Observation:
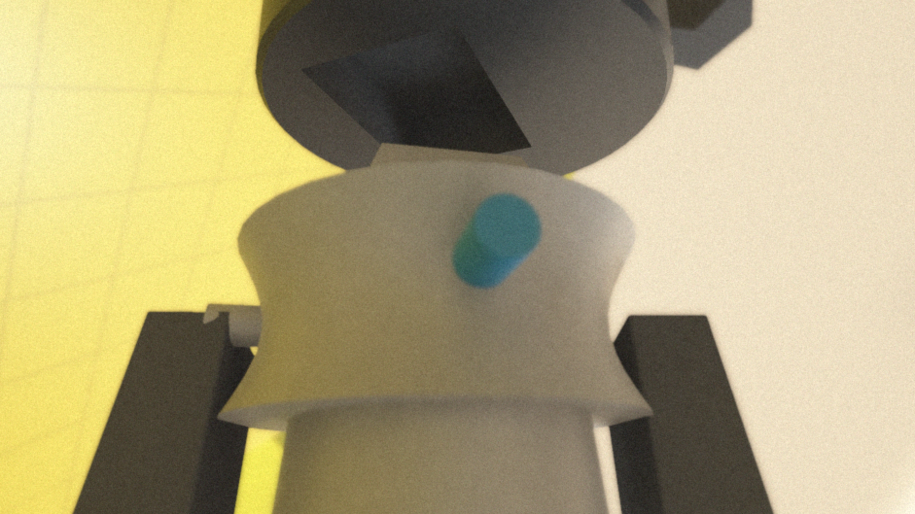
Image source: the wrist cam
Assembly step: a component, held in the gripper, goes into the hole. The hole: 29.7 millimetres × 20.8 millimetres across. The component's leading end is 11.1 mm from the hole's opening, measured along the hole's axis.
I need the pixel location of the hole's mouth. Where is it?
(428, 112)
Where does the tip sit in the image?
(434, 192)
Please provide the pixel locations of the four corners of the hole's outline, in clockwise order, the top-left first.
(300, 69), (456, 25), (532, 147), (409, 171)
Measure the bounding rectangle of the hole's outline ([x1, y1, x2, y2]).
[300, 25, 532, 171]
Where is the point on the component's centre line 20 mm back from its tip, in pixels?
(433, 339)
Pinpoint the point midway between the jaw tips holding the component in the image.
(431, 342)
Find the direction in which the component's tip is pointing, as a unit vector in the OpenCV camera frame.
[-0.01, -0.95, 0.32]
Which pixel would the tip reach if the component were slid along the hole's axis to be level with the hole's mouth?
(435, 120)
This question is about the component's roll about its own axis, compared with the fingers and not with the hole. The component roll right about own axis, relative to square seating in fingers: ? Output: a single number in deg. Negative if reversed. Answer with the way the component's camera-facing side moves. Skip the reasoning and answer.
10
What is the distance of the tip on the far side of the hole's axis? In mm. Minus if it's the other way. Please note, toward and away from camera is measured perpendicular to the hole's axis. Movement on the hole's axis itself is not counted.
2
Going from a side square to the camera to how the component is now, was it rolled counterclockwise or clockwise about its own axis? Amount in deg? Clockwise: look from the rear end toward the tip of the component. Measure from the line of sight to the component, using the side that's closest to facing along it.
10° clockwise
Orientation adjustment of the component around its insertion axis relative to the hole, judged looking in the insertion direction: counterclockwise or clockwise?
counterclockwise
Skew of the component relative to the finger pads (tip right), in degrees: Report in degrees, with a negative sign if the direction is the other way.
0
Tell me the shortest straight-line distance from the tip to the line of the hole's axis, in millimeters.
2
